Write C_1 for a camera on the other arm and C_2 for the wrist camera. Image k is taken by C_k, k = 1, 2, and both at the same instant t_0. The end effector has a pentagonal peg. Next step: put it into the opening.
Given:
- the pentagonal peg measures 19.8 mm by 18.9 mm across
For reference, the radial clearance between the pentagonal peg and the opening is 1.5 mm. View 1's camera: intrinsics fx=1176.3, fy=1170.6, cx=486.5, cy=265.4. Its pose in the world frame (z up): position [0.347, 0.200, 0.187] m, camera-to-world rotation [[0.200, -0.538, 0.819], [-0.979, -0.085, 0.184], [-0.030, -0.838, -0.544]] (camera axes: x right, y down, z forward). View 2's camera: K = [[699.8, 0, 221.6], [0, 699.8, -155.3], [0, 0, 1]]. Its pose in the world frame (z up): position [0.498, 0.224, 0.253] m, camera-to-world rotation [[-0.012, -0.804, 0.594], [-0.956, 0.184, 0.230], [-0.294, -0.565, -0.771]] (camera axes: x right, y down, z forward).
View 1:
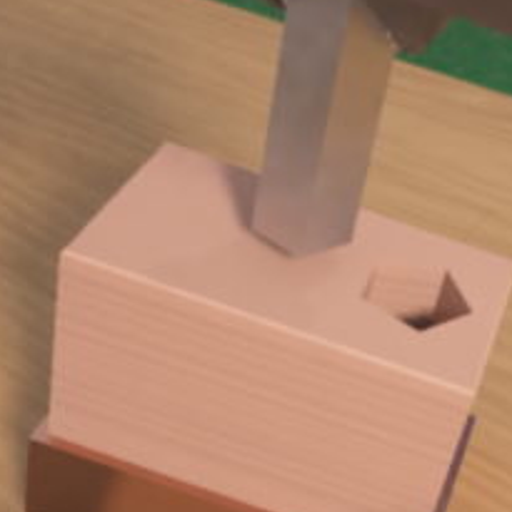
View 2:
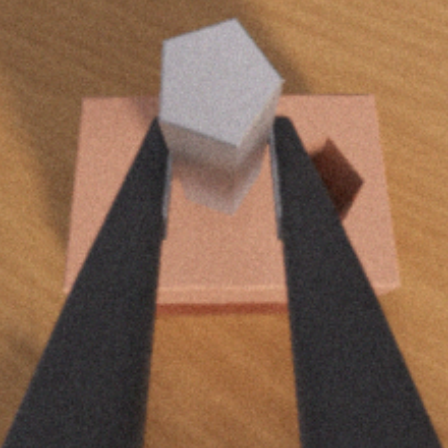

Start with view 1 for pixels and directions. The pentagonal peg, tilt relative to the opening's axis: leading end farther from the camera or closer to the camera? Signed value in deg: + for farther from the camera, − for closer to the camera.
3
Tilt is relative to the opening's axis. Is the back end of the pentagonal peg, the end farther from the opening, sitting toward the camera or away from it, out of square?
Toward the camera
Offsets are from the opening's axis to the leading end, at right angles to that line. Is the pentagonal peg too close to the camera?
No.
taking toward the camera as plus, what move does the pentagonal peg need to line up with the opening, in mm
+5.3 mm
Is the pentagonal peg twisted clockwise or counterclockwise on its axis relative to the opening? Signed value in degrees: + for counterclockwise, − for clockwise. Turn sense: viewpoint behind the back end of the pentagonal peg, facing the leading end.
-1
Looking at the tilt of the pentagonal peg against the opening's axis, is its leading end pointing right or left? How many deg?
Right, 1°
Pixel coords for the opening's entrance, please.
[415, 293]
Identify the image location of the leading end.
[302, 227]
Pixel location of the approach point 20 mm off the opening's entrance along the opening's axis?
[439, 214]
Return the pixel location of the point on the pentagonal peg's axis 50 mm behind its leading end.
[344, 8]
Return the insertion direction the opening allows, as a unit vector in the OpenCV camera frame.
[-0.26, 0.78, 0.57]
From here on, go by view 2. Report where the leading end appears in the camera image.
[219, 173]
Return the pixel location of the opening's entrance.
[318, 182]
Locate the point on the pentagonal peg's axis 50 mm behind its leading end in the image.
[218, 131]
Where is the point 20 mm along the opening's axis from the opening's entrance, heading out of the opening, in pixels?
[327, 165]
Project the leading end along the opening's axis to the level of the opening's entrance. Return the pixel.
[219, 177]
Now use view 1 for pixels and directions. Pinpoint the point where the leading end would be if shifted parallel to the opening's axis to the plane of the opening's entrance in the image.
[297, 247]
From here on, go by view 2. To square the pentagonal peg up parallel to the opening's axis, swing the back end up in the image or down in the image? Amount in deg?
Up, 3°
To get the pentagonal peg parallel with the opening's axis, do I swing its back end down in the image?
No
